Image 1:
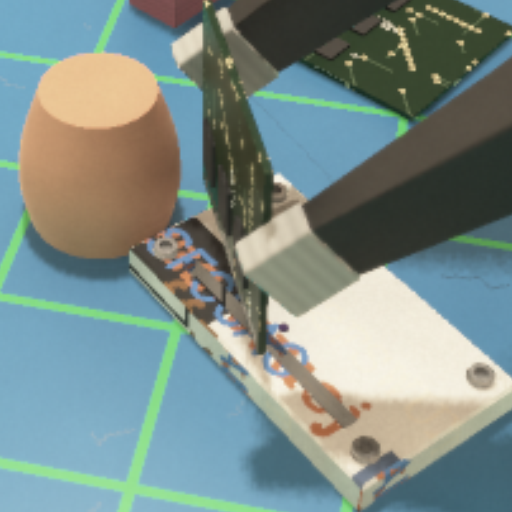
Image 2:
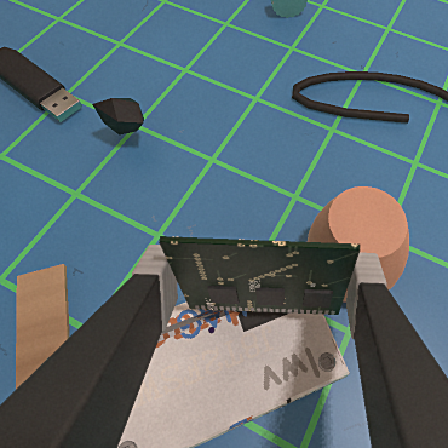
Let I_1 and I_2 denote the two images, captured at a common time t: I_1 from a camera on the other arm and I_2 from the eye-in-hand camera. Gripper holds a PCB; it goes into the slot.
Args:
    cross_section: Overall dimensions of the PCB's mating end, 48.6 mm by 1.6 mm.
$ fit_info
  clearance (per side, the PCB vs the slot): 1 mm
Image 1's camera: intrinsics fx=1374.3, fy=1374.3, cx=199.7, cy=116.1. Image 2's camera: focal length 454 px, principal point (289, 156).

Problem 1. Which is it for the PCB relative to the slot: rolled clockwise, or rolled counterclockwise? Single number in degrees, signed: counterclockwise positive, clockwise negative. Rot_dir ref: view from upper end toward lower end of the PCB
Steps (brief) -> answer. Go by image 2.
Across its lower end, its midline runs from (191, 306) to (336, 312)
Matched to the slot, that would run from (193, 338) to (329, 283)
So it's rolled about 24° clockwise
Final answer: -24
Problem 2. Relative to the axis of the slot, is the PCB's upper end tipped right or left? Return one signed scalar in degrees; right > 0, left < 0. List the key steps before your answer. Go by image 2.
Lower end at (264, 309)
30 mm back along its center line: (261, 274)
If it were straight, that would be at (264, 278)
The difference has a component of 1.7 px left
At about 3.65 px/mm, that's 1.7 / 3.65 = 0.5 mm
Its upper end leans asin(0.5 / 30) = 1° that way, so its lower end points right
Final answer: -1
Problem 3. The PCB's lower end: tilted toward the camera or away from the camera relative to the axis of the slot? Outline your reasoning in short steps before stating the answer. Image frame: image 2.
If it were straight, the PCB would be seen about 16° from end-on
It's seen about 18° from end-on
Its upper end leans 18 - 16 = 2° away from the camera, so its lower end points toward the camera
Final answer: Toward
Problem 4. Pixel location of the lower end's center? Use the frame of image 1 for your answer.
(232, 262)
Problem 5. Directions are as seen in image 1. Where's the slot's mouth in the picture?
(265, 338)
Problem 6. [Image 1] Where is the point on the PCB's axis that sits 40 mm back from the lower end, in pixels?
(235, 117)
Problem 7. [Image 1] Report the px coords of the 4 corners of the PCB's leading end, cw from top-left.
(203, 182), (211, 181), (265, 352), (257, 354)
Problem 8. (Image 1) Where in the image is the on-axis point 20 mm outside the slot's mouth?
(271, 268)
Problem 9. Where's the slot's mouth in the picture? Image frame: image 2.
(207, 316)
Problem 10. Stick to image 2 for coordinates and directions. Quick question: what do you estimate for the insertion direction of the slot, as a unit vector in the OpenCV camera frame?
[-0.05, 0.57, 0.82]
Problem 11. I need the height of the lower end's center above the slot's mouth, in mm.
2.9 mm
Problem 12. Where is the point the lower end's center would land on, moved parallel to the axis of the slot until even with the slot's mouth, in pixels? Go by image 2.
(264, 312)
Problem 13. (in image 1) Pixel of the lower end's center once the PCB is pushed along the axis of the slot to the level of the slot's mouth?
(232, 272)
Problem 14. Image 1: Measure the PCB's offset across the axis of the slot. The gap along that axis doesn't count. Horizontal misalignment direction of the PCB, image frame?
left
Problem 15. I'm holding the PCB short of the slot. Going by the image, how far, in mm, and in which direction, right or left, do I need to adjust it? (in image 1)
7.7 mm, right
